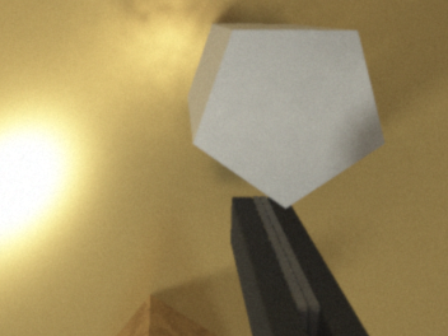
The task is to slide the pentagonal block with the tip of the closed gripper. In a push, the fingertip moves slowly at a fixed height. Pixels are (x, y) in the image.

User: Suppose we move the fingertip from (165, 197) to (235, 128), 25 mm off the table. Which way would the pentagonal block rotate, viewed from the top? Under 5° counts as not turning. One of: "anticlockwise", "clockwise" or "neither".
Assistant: neither
